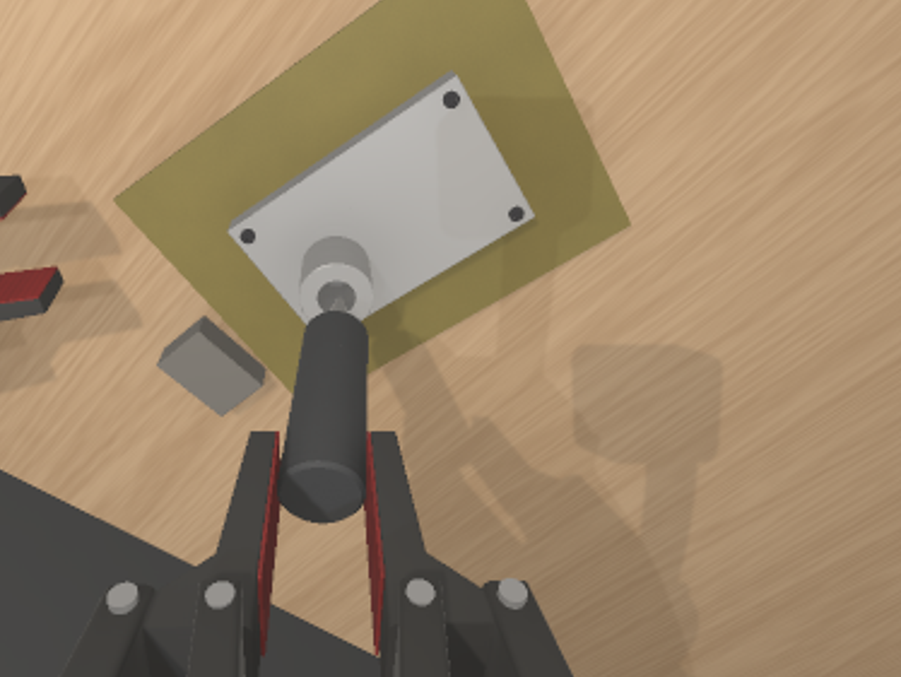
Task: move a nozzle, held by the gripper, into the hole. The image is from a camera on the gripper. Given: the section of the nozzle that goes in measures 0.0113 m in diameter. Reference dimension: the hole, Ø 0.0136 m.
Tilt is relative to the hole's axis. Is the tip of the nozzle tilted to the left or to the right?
The tip is tilted to the right.
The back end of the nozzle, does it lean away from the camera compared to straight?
Yes
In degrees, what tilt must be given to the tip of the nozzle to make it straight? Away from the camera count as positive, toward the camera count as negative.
+2°
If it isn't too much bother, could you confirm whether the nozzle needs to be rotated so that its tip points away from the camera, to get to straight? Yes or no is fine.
Yes
